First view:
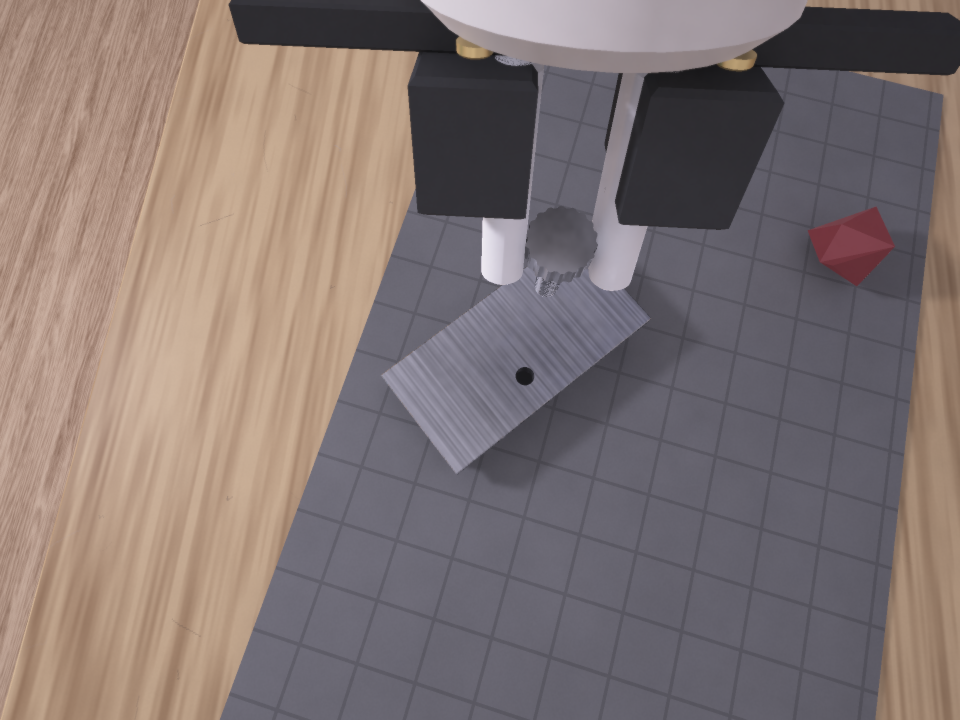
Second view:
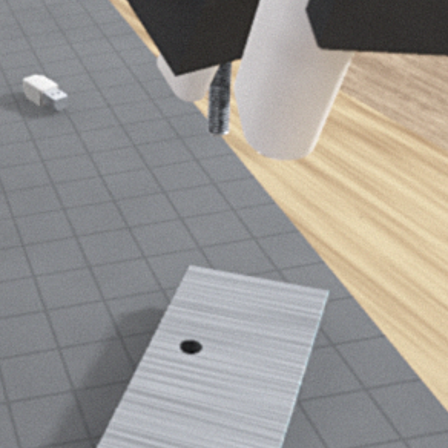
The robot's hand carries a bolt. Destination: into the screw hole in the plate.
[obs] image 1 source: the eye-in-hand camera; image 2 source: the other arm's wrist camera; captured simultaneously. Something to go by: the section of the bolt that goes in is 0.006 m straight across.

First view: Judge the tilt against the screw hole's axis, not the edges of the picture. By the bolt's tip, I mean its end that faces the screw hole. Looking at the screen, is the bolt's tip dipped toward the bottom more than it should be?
No
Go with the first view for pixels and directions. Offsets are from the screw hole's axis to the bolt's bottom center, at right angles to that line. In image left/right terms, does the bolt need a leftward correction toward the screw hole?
No
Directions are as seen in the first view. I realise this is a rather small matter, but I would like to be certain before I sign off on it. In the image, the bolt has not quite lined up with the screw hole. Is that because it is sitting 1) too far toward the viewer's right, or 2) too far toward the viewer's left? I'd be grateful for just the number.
2
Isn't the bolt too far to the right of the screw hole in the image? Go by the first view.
No
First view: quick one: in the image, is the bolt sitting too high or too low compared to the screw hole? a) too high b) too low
a
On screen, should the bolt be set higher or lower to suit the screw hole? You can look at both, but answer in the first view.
lower
